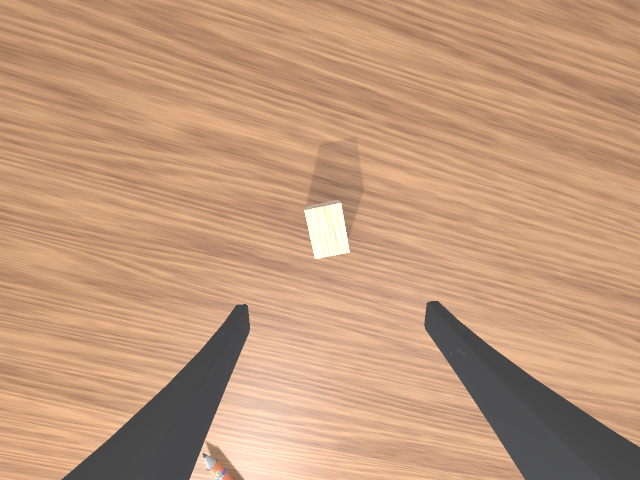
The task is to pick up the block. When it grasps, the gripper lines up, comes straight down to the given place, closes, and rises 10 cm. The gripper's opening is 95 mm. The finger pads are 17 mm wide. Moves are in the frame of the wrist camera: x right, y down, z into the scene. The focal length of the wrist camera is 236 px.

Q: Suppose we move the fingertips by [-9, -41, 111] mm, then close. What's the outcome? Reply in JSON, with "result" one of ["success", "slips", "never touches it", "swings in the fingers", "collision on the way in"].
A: {"result": "success"}

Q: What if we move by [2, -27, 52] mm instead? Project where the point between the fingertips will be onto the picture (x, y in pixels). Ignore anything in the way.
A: [334, 257]

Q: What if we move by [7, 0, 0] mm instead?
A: [350, 315]

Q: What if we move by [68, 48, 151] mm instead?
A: [385, 314]

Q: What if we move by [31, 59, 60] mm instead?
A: [370, 365]

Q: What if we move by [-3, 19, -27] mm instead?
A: [334, 381]

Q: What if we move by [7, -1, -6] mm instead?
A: [351, 316]

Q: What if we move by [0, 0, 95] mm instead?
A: [330, 283]

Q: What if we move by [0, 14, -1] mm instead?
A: [337, 342]
